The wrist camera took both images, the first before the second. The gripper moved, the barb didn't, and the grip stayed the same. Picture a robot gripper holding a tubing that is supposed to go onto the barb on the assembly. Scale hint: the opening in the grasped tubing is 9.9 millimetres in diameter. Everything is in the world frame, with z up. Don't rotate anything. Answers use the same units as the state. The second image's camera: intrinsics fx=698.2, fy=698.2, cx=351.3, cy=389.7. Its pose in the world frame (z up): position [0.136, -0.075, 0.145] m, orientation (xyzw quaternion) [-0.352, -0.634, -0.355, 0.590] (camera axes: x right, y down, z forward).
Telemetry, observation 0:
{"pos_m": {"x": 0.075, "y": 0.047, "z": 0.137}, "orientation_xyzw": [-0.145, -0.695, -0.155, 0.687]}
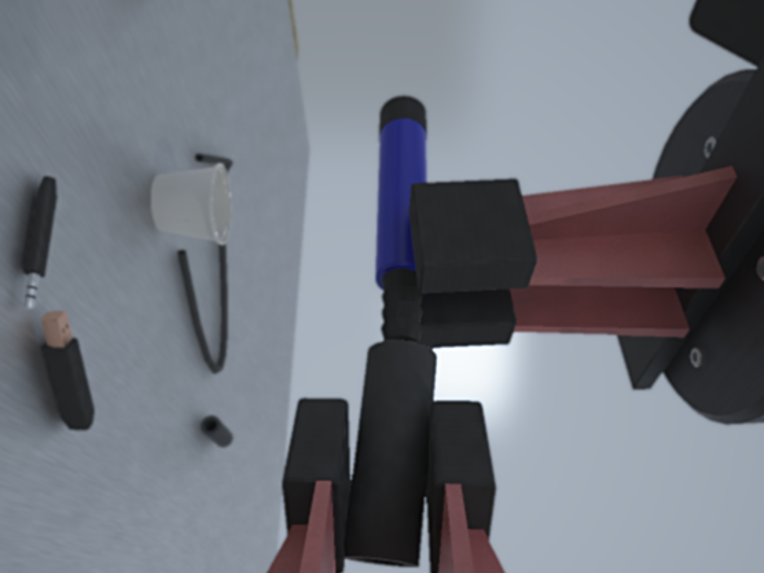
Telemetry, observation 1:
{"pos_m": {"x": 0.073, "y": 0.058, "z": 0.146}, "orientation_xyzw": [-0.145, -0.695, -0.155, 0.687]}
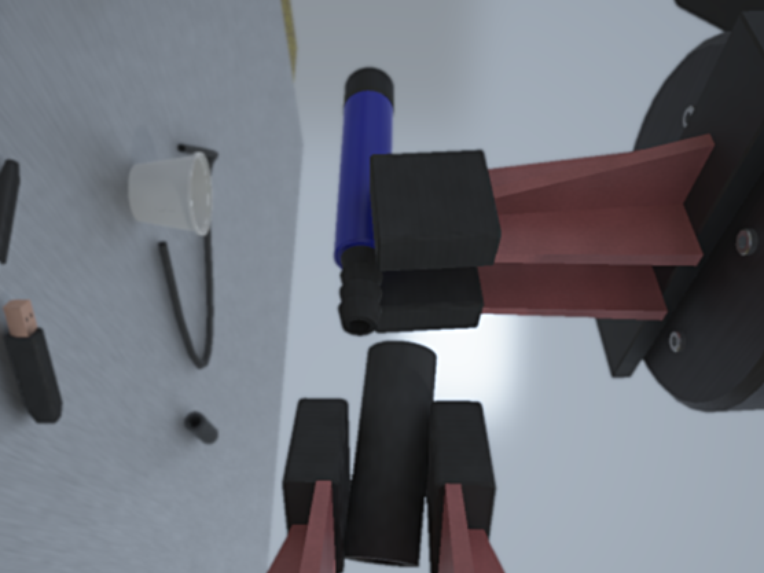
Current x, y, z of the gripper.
{"x": 0.073, "y": 0.058, "z": 0.146}
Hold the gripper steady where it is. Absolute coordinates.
{"x": 0.073, "y": 0.058, "z": 0.146}
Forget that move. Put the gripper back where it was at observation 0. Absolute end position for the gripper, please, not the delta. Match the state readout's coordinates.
{"x": 0.075, "y": 0.047, "z": 0.137}
